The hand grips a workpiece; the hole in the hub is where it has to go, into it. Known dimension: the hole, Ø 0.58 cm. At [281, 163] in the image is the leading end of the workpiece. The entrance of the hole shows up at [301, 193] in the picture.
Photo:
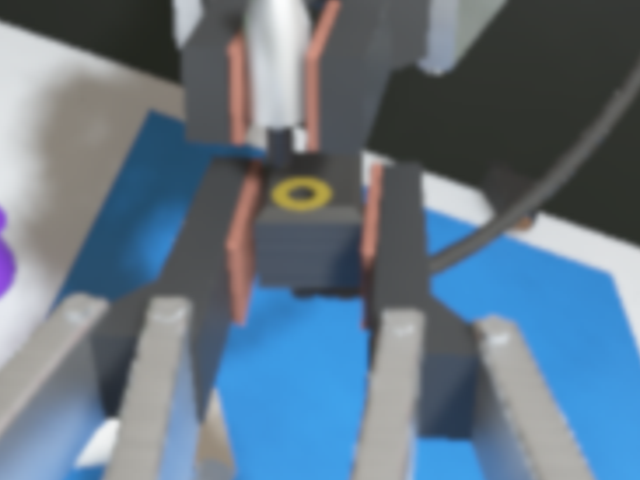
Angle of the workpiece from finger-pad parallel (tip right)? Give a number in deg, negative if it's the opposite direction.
1

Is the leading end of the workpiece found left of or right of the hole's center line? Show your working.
Tip at [281, 163], hole at [301, 193]
Gap along the axis ≈ 6.3 mm
Pushed straight in, it lands at [282, 192]
Its miss has a component of 19.7 px left
Scale that way ≈ 5.14 px/mm
Offset = 19.7 / 5.14 = 3.8 mm
Answer: Left

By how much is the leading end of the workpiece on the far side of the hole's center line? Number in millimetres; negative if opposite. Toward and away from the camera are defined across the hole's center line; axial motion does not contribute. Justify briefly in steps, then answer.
Tip at [281, 163], hole at [301, 193]
Gap along the axis ≈ 6.3 mm
Pushed straight in, it lands at [282, 192]
Its miss has a component of 2.4 px away from the camera
Scale that way ≈ 2.71 px/mm
Offset = 2.4 / 2.71 = 0.9 mm
Answer: 0.9

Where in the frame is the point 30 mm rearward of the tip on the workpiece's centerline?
[276, 17]

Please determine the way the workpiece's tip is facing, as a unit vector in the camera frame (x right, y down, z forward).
[0.00, 0.92, 0.40]

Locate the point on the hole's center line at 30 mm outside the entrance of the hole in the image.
[298, 51]

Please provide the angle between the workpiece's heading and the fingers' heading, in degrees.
90 degrees

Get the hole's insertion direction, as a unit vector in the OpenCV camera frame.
[0.00, 0.92, 0.40]

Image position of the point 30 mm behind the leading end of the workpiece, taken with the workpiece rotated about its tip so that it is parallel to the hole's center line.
[276, 17]
